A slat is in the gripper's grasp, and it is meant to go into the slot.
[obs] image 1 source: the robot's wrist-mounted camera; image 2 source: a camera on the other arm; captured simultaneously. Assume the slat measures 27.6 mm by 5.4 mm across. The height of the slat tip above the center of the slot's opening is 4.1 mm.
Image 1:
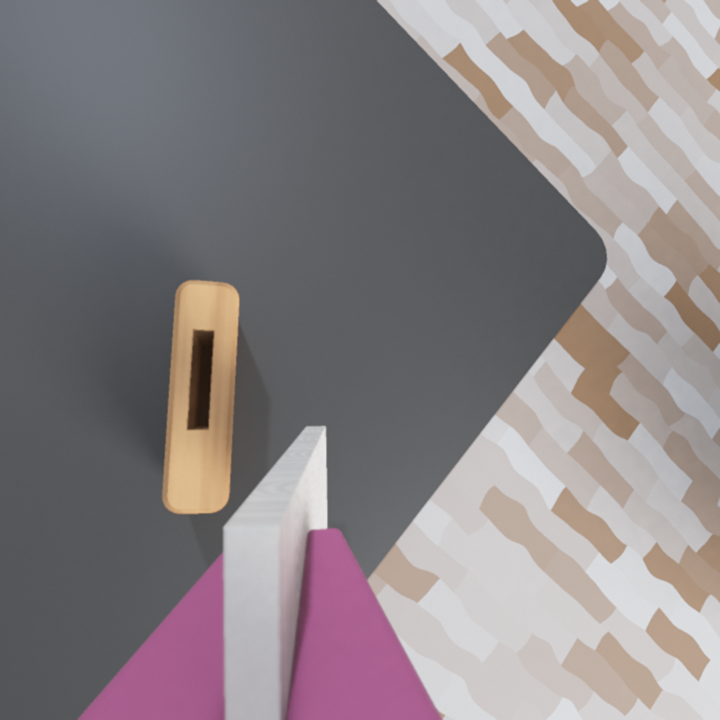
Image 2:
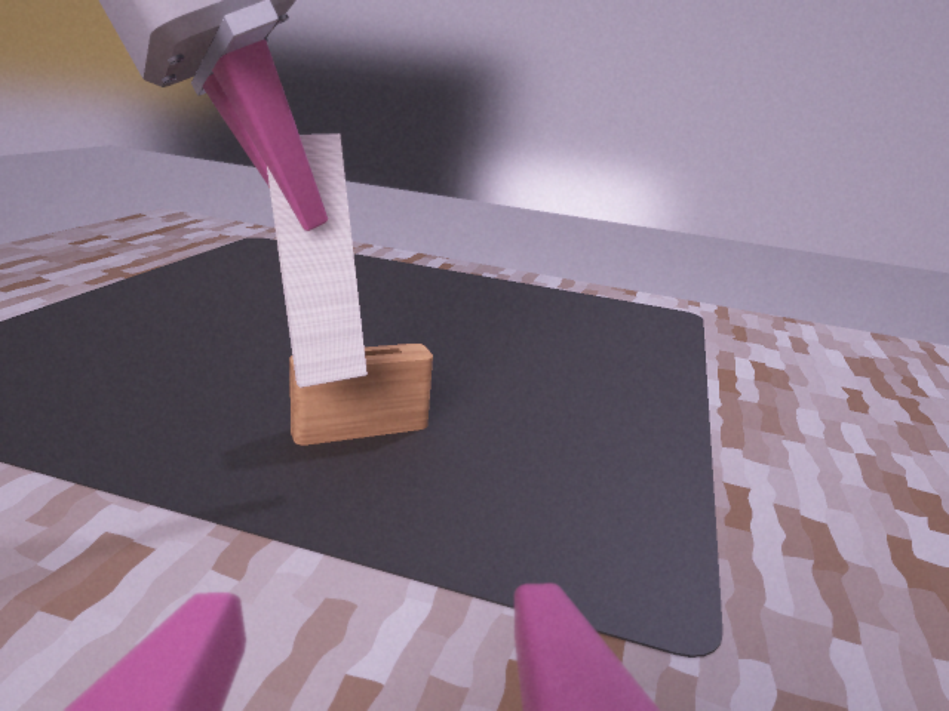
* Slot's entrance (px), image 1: [200, 379]
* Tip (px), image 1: [316, 475]
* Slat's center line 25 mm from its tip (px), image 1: [309, 497]
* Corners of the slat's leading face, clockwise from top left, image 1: [306, 426], [325, 426], [327, 525], [308, 525]
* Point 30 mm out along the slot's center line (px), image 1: [193, 371]
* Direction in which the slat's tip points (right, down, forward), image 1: [-0.02, 0.04, 1.00]
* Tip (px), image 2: [332, 380]
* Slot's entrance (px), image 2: [371, 352]
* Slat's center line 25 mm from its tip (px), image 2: [324, 319]
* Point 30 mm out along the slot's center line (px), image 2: [374, 291]
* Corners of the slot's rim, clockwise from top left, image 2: [340, 352], [398, 347], [402, 352], [343, 357]
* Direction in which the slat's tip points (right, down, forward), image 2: [0.07, 0.97, 0.23]
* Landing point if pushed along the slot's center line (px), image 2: [332, 389]
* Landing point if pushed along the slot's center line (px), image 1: [314, 473]

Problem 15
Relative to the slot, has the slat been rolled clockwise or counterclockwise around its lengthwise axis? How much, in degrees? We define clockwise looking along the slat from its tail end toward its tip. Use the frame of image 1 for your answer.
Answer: 3° counterclockwise

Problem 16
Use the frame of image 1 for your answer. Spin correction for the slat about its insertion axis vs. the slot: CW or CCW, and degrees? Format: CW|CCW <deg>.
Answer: CW 3

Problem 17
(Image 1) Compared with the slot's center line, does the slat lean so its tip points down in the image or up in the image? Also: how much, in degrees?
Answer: 4° up

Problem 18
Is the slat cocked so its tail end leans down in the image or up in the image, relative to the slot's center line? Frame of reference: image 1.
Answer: Down

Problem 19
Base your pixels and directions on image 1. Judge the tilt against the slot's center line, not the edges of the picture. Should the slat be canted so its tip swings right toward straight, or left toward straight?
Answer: Left

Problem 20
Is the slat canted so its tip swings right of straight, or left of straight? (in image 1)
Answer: Right

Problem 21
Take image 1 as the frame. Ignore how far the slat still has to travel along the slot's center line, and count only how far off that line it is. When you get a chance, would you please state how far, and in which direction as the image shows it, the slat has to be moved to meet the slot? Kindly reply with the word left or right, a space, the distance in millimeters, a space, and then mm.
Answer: left 32 mm

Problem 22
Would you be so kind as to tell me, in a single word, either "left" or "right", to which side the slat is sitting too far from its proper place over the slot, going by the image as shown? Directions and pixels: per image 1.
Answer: right

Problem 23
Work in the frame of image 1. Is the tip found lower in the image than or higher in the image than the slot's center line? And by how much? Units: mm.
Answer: 27 mm lower

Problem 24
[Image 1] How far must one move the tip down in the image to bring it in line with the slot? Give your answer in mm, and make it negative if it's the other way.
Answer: -27

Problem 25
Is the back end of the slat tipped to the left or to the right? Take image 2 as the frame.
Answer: left

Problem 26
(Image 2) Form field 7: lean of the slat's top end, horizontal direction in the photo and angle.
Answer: Left, 8°
